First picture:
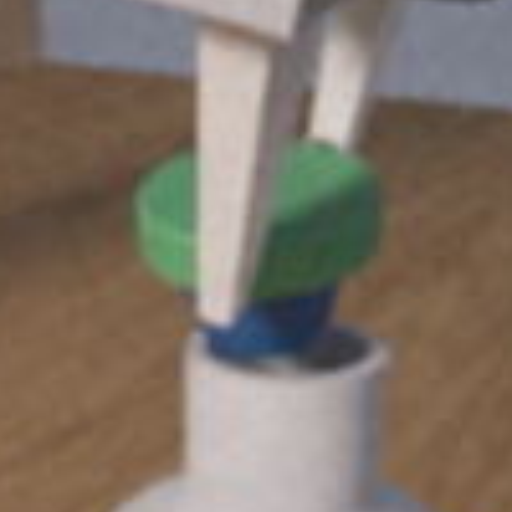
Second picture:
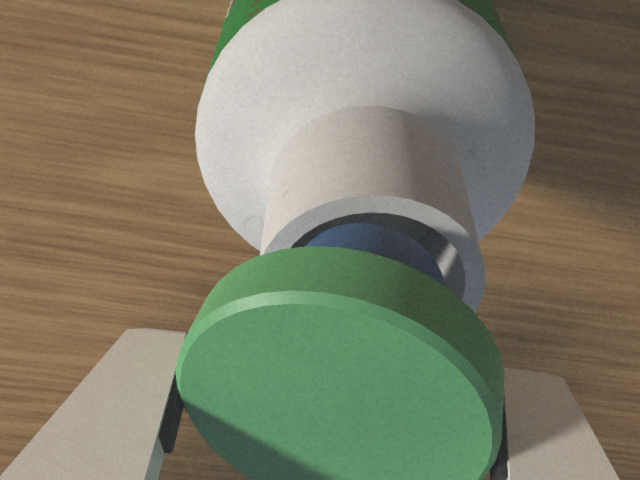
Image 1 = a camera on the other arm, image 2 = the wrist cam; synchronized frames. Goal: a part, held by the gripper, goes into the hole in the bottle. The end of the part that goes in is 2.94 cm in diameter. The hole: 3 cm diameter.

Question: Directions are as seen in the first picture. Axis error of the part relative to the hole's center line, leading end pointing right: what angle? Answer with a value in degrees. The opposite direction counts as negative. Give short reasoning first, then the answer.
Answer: Leading end at (265, 325)
10 mm back along its center line: (263, 275)
If it were straight, that would be at (267, 271)
The difference has a component of 3.6 px left
At about 5.74 px/mm, that's 3.6 / 5.74 = 0.6 mm
Its back end leans asin(0.6 / 10) = 3° that way, so its leading end points right
Answer: 3
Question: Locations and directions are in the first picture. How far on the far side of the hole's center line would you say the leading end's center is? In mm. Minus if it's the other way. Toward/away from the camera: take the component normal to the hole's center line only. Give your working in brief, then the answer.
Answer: The first picture: leading end at (265, 325), hole at (287, 346)
The second picture: leading end at (370, 283), hole at (370, 288)
Let g be the gap along the axis, d the offset away from the first picture's camera, and s the offset to the right in the first picture
s ≈ -4.2 mm
In the first picture it looks 3.6 mm out along the axis: 0.94 g + 0.33 d = 3.6
In the second picture it looks -0.1 mm across the axis (right is positive): 0.99 d + 0.16 s = -0.1
Solving: g = 3.6 mm, d = 0.6 mm
Answer: 0.6
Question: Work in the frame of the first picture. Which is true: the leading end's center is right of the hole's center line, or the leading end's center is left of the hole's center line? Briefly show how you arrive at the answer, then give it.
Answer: Leading end at (265, 325), hole at (287, 346)
Gap along the axis ≈ 3.6 mm
Pushed straight in, it lands at (264, 344)
Its miss has a component of 23.4 px left
Scale that way ≈ 5.59 px/mm
Offset = 23.4 / 5.59 = 4.2 mm
Answer: Left
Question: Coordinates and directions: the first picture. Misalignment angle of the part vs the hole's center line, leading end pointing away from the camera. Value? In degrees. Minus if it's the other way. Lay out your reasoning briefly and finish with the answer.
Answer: If it were straight, the part would be seen about 71° from end-on
It's seen about 59° from end-on
Its back end leans 71 - 59 = 12° towards the camera, so its leading end points away from the camera
Answer: 12
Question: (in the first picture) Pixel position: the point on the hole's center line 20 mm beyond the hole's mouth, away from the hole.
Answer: (292, 237)
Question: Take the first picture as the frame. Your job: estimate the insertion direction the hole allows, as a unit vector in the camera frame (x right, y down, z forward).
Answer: [-0.02, 0.90, 0.43]
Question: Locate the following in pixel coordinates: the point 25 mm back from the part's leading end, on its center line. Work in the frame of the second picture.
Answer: (333, 412)
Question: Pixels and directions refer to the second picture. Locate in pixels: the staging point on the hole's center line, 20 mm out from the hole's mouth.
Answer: (375, 386)
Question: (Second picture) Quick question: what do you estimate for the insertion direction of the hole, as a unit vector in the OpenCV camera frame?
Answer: [0.01, -0.63, 0.78]
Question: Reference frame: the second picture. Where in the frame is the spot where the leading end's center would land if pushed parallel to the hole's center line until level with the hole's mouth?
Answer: (369, 268)
